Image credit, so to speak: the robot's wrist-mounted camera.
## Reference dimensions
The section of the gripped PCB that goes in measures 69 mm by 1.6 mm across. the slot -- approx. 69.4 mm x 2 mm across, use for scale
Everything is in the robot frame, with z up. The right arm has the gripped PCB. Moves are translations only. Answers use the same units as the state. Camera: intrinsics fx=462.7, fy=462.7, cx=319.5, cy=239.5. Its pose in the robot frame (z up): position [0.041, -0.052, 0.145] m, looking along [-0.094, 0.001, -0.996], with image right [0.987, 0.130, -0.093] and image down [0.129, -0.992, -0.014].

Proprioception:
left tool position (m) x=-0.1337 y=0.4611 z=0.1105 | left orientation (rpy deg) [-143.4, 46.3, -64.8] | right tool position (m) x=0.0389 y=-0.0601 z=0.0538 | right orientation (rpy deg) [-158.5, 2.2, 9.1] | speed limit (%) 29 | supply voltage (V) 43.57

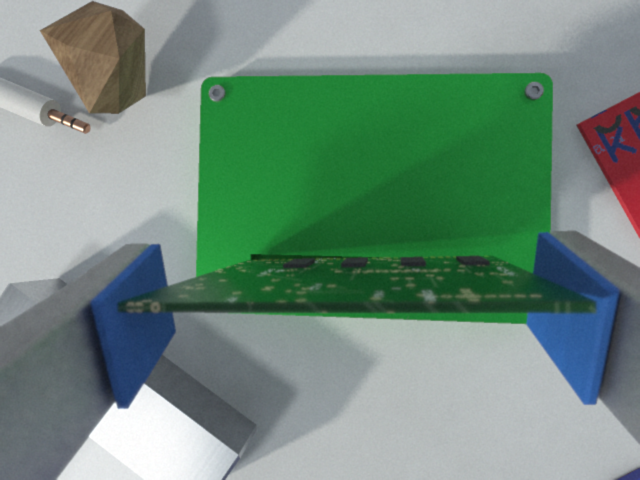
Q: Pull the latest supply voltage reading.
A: 43.57 V
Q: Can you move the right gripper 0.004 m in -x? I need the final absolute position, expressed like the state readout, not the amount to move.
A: x=0.0349 y=-0.0601 z=0.0538
